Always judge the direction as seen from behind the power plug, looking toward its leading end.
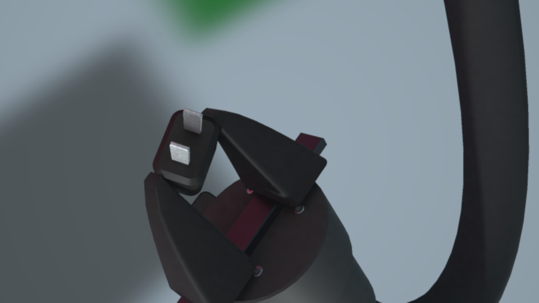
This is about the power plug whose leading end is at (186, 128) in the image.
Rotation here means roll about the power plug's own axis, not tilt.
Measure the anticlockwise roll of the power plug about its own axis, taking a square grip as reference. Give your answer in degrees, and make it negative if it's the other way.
-18

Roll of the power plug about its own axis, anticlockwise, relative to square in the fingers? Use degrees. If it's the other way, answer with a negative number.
-18
